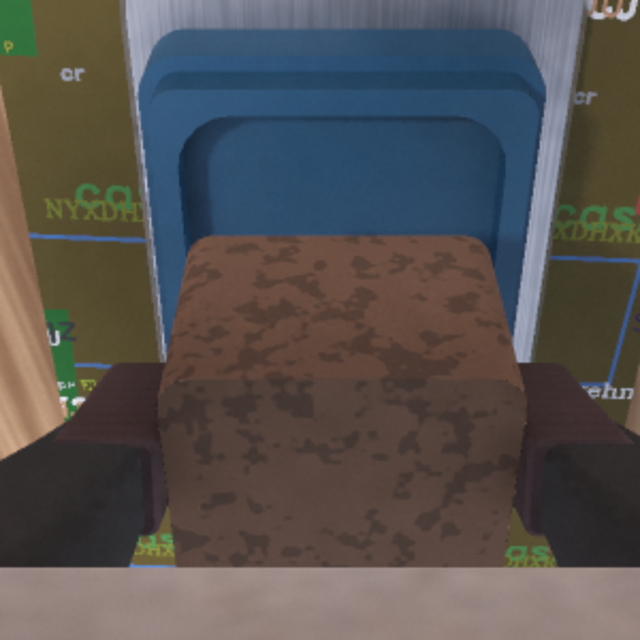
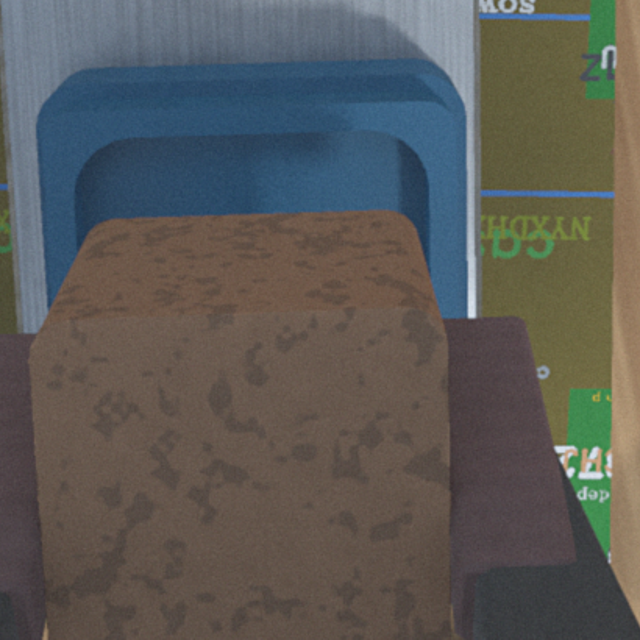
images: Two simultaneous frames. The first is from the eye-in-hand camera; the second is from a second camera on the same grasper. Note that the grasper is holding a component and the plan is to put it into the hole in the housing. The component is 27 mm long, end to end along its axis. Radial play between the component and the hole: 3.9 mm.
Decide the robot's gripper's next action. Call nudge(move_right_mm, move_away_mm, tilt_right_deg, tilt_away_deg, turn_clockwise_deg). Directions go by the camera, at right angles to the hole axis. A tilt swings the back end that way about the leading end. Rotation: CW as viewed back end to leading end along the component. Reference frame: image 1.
nudge(0.8, -0.9, 0, 0, 0)
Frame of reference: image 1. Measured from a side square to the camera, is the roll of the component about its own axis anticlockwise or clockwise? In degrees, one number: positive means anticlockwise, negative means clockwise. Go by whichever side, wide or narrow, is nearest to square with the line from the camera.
-1
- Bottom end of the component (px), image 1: [337, 362]
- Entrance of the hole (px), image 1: [340, 265]
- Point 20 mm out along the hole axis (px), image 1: [343, 348]
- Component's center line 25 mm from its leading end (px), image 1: [340, 504]
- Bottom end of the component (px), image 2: [256, 372]
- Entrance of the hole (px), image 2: [256, 304]
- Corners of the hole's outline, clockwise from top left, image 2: [70, 139], [428, 128], [433, 460], [90, 474]
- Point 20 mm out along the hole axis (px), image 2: [249, 374]
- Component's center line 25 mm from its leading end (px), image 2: [246, 496]
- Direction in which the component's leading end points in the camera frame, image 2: [-0.04, -0.17, 0.99]
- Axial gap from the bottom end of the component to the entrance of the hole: 21.7 mm
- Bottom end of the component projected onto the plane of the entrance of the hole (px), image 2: [262, 297]
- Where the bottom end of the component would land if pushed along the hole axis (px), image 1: [335, 271]
